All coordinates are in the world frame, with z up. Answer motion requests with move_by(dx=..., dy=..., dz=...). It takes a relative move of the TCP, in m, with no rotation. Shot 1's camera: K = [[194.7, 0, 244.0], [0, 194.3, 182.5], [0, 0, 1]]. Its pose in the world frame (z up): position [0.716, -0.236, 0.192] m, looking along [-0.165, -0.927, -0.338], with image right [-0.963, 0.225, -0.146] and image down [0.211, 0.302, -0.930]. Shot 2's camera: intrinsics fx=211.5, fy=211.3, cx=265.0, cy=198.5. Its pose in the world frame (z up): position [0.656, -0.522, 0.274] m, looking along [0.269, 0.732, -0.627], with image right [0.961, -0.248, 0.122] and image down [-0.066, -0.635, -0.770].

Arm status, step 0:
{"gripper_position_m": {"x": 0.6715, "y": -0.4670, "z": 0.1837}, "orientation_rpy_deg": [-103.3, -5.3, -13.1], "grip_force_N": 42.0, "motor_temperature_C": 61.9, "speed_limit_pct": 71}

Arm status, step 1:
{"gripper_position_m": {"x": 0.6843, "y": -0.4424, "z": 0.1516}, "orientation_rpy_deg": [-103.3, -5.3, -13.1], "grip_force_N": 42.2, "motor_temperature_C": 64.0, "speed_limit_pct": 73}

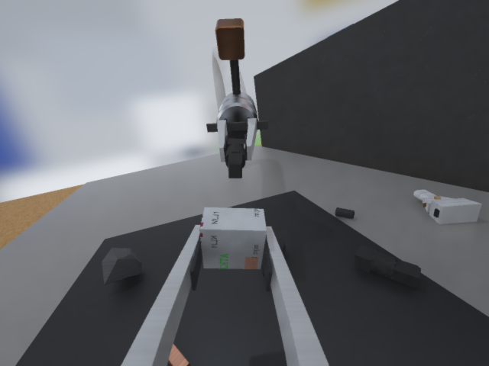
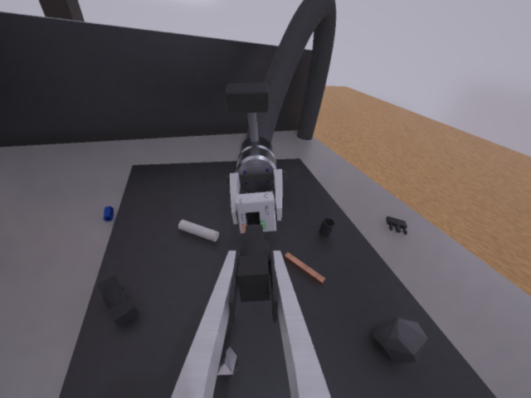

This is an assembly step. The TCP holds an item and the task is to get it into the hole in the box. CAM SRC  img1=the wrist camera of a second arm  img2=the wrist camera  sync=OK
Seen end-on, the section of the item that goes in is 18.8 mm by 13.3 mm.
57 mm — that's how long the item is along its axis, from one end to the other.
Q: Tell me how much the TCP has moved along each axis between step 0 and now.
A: {"x": 0.0128, "y": 0.0246, "z": -0.0321}

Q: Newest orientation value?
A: [-103.3, -5.3, -13.1]
